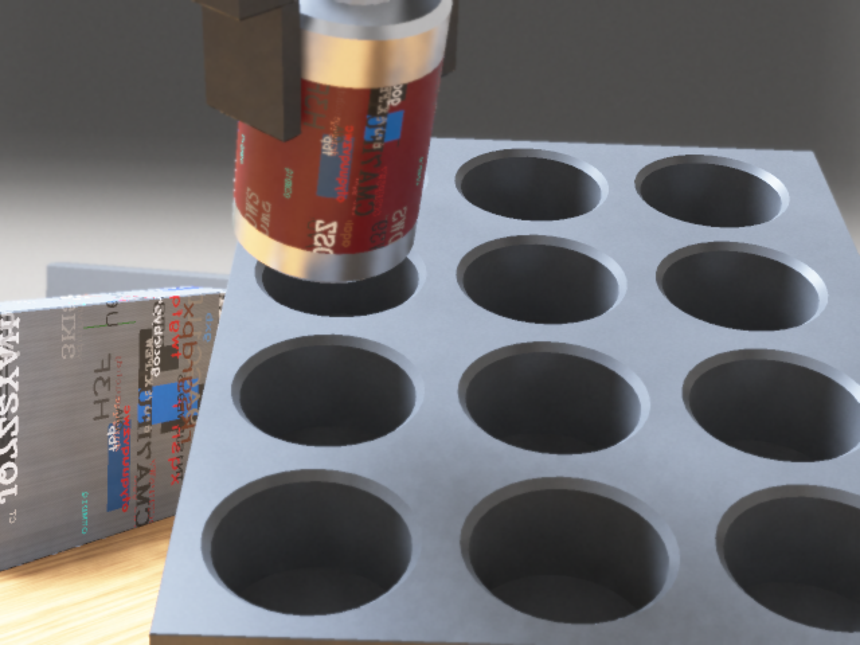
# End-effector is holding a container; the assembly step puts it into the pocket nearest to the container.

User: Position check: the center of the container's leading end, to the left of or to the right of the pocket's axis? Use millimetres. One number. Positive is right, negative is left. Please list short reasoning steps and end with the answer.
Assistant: Leading end at (323, 232), pocket at (328, 387)
Gap along the axis ≈ 43.3 mm
Pushed straight in, it lands at (323, 389)
Its miss has a component of 4.4 px left
Scale that way ≈ 4.18 px/mm
Offset = 4.4 / 4.18 = 1.1 mm
=> -1.1

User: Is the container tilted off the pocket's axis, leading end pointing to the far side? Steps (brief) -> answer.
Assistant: If it were straight, the container would be seen about 60° from end-on
It's seen about 54° from end-on
Its tail end leans 60 - 54 = 6° to the near side, so its leading end points to the far side
=> Yes

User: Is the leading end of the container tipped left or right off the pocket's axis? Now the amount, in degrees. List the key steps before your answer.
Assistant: Leading end at (323, 232)
50 mm back along its center line: (345, 34)
If it were straight, that would be at (323, 22)
The difference has a component of 22.7 px right
At about 4.88 px/mm, that's 22.7 / 4.88 = 4.7 mm
Its tail end leans asin(4.7 / 50) = 5° that way, so its leading end points left
=> Left, 5°
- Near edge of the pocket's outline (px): (328, 441)
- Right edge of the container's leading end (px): (404, 238)
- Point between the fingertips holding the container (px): (334, 91)
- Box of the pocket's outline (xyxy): [239, 338, 415, 441]
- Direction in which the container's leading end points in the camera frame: [-0.14, 0.78, 0.62]
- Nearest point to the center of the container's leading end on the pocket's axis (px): (328, 230)
